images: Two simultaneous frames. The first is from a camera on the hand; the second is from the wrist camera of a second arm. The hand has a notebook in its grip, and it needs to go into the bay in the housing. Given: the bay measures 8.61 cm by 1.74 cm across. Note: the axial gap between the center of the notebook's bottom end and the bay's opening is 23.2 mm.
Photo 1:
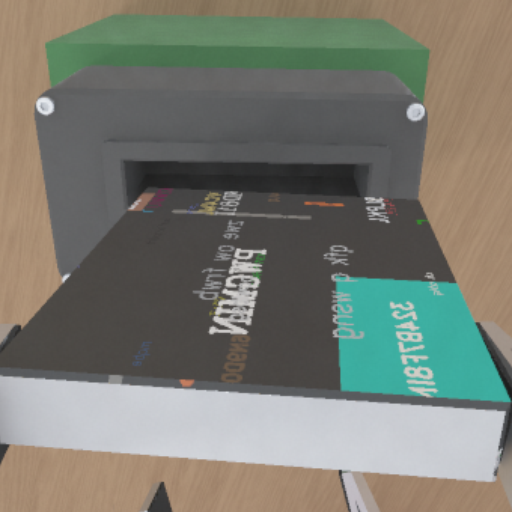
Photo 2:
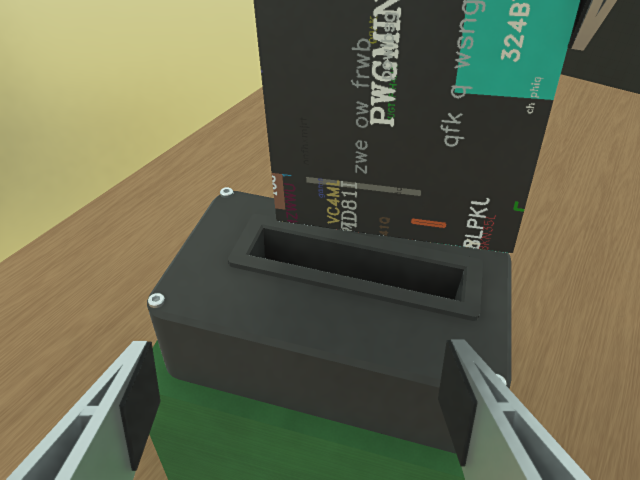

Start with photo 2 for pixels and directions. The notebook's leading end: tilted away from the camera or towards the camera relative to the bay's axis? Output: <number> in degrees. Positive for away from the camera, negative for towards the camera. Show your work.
Leading end at x=392, y=224
50 mm back along its center line: x=401, y=96
If it were straight, that would be at x=412, y=102
The difference has a component of 5.2 px away from the camera
At about 1.56 px/mm, that's 5.2 / 1.56 = 3.3 mm
Its rear end leans asin(3.3 / 50) = 4° that way, so its leading end points towards the camera
Final answer: -4
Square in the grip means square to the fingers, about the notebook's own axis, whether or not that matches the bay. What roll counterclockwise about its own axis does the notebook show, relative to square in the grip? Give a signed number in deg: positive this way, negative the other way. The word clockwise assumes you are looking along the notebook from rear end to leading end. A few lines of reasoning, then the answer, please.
Across its leading end, its midline runs from x=284, y=210 to x=510, y=240
Square in the fingers, that would run from x=284, y=210 to x=510, y=240
So it's rolled about 0°
Final answer: 0
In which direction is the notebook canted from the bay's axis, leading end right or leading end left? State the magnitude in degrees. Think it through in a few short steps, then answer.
Leading end at x=392, y=224
50 mm back along its center line: x=401, y=96
If it were straight, that would be at x=412, y=102
The difference has a component of 12.3 px left
At about 3.28 px/mm, that's 12.3 / 3.28 = 3.8 mm
Its rear end leans asin(3.8 / 50) = 4° that way, so its leading end points right
Final answer: 4° right
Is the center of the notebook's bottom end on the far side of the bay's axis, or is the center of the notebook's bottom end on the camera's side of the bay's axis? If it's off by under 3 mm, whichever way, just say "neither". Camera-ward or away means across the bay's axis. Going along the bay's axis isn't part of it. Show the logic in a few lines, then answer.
Photo 2: leading end at x=392, y=224, bay at x=356, y=260
Photo 1: leading end at x=280, y=216, bay at x=246, y=186
Let g be the gap along the axis, d the offset away from photo 2's camera, and s the offset to the right in photo 2
s ≈ 11.8 mm
In photo 2 it looks 14.7 mm out along the axis: 0.7 g + 0.71 d - 0.03 s = 14.7
In photo 1 it looks 8.2 mm out along the axis: 0.37 g - 0.91 d - 0.18 s = 8.2
Solving: g = 23.4 mm, d = -1.8 mm
Final answer: neither
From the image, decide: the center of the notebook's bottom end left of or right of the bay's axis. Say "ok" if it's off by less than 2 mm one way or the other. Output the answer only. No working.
Right
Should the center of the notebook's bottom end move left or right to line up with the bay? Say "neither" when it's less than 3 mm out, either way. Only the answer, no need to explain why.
Left
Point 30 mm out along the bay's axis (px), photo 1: x=242, y=222
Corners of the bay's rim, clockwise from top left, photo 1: x=122, y=161, x=369, y=165, x=365, y=211, x=127, y=207
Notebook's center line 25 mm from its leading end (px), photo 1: x=274, y=248
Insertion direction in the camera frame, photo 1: [0.00, -0.41, 0.91]
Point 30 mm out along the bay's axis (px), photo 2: x=362, y=203
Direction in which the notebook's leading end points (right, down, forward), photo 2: [0.03, 0.78, 0.63]
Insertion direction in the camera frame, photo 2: [-0.03, 0.73, 0.69]
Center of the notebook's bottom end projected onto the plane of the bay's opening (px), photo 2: x=384, y=267
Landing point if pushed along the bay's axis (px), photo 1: x=279, y=189
